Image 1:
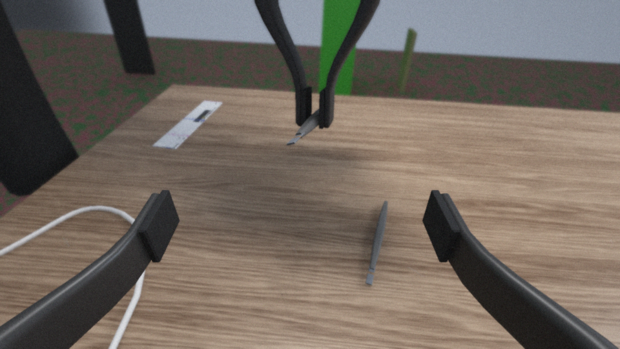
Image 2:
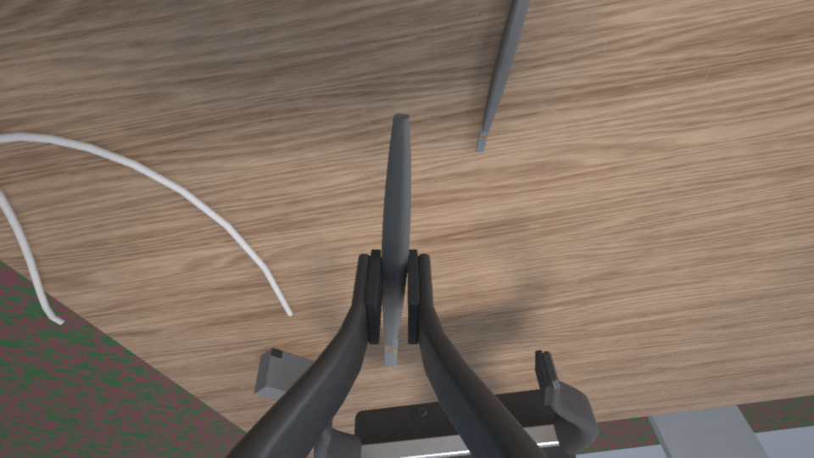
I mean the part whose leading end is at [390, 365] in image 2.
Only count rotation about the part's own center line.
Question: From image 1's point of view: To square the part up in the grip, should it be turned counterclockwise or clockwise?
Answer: Clockwise

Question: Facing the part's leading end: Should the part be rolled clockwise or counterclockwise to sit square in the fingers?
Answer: Clockwise
